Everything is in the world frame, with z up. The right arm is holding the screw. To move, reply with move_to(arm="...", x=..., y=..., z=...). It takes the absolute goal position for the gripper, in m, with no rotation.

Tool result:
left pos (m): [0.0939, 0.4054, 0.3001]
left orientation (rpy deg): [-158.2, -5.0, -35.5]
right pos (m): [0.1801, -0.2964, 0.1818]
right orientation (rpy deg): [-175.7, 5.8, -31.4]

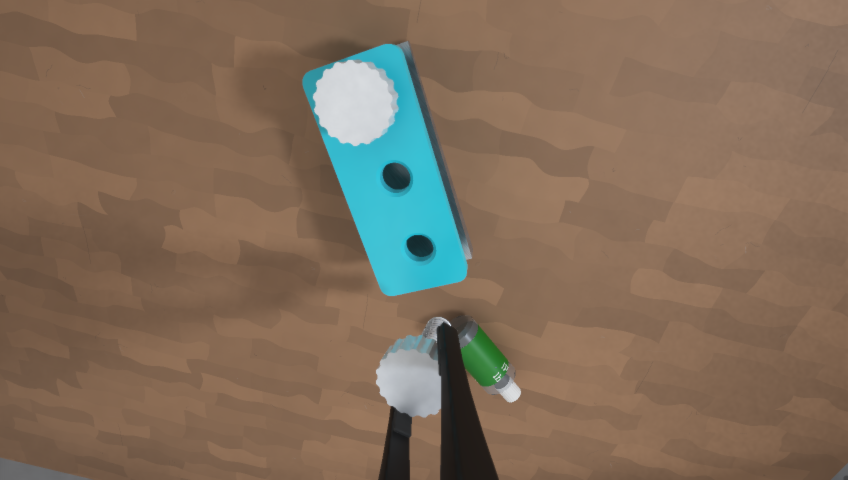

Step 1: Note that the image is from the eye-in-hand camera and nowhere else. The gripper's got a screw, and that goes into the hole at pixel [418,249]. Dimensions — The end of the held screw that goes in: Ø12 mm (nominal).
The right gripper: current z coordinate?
0.1818 m
